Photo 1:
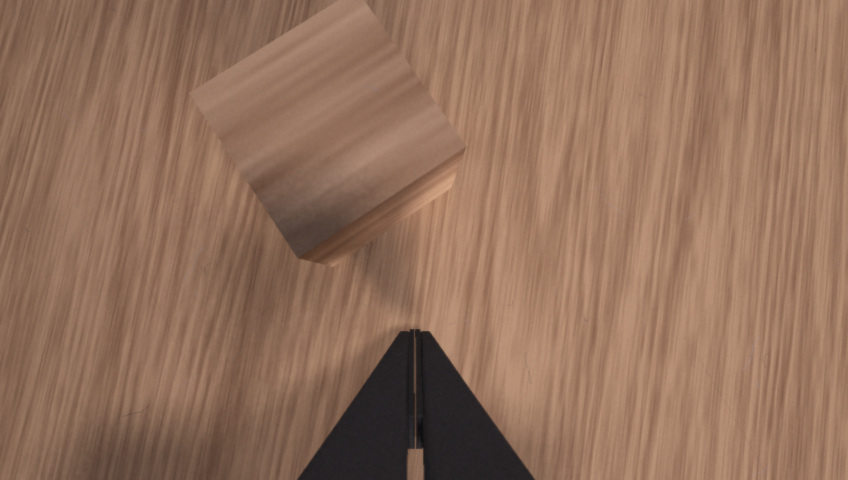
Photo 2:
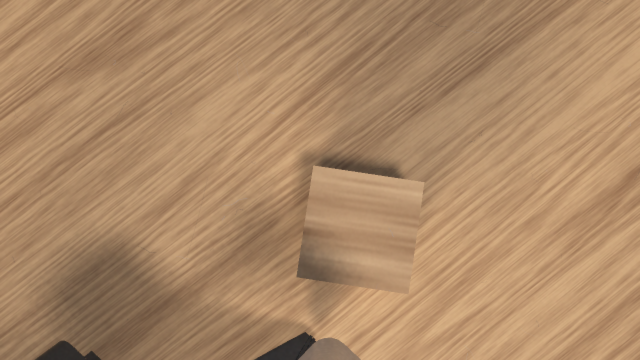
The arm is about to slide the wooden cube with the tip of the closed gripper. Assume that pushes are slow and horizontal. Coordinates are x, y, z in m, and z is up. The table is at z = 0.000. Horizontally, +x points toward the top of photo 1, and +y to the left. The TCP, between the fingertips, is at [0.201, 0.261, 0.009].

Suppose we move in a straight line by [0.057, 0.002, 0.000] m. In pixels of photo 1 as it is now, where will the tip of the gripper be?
[407, 154]

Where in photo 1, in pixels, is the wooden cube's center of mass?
[343, 148]

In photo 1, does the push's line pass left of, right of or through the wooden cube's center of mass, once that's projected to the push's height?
Right of it

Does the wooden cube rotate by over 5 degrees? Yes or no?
Yes

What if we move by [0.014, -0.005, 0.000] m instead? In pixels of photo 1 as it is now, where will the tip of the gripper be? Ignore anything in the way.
[432, 294]

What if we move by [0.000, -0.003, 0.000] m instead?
[425, 342]

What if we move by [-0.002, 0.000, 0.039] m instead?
[414, 373]
